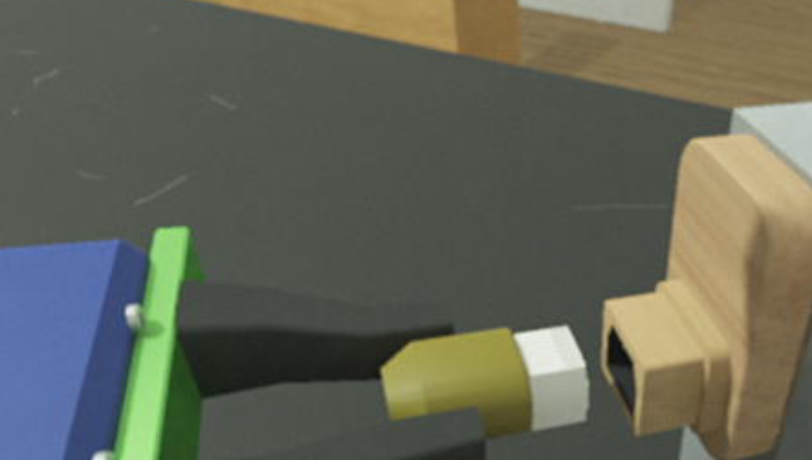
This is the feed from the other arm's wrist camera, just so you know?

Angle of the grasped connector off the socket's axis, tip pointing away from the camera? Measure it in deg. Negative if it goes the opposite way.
+1.5
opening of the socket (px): (621, 368)
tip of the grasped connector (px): (575, 368)
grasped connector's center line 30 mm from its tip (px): (419, 396)
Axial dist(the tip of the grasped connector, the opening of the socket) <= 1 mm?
no
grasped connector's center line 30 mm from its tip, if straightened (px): (419, 397)
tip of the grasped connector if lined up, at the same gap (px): (577, 376)
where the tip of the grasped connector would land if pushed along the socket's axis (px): (618, 360)
